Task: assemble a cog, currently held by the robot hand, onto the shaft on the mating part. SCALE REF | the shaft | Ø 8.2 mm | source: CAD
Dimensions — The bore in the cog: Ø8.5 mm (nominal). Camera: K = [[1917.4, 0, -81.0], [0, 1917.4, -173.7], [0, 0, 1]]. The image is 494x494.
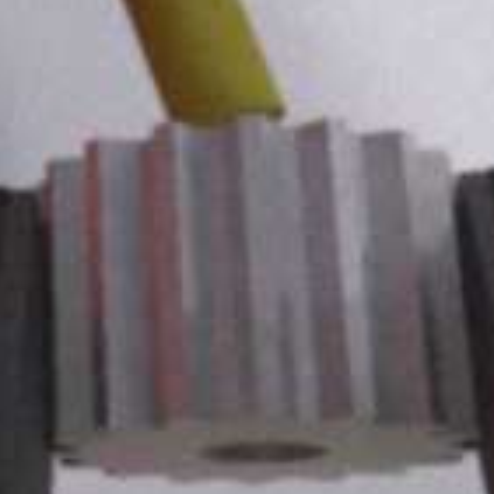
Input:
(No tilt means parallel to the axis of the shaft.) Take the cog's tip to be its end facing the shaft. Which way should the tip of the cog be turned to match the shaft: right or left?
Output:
Left
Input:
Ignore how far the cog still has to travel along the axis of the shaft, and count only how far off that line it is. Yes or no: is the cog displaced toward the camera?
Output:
Yes
